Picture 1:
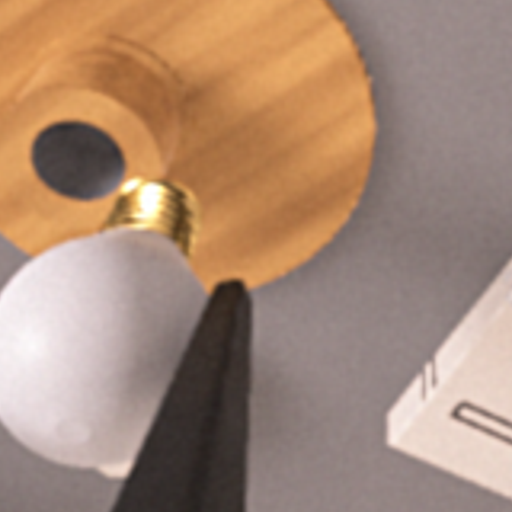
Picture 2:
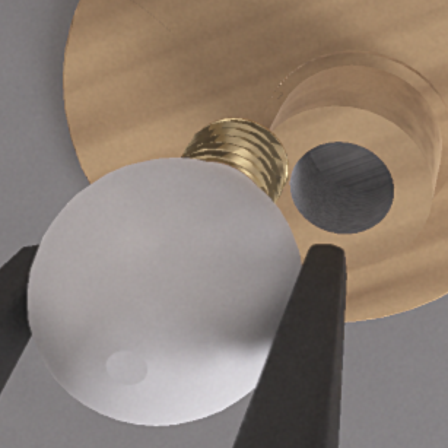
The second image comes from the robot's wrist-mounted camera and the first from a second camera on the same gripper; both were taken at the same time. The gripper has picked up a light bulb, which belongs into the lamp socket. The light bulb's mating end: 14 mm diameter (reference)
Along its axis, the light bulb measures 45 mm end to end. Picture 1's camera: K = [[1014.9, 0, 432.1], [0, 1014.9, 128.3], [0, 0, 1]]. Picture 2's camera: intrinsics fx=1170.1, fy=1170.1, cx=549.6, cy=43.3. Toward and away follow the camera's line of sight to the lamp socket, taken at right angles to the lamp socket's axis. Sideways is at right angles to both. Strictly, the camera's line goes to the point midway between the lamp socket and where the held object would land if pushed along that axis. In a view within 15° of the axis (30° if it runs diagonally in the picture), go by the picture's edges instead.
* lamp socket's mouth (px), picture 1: (78, 161)
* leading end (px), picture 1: (159, 212)
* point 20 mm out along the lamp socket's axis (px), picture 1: (37, 233)
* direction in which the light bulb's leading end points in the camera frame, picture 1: [-0.01, -0.48, 0.87]
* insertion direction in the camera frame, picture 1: [-0.02, -0.48, 0.88]
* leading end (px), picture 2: (239, 161)
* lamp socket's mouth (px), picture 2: (342, 188)
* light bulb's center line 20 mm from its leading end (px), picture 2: (198, 237)
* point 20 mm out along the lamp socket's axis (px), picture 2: (315, 263)
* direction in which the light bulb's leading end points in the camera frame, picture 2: [0.00, -0.36, 0.93]
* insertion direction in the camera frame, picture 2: [0.00, -0.36, 0.93]
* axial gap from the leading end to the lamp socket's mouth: 7.3 mm
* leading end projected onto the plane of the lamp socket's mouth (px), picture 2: (252, 138)
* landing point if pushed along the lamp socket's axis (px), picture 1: (169, 187)
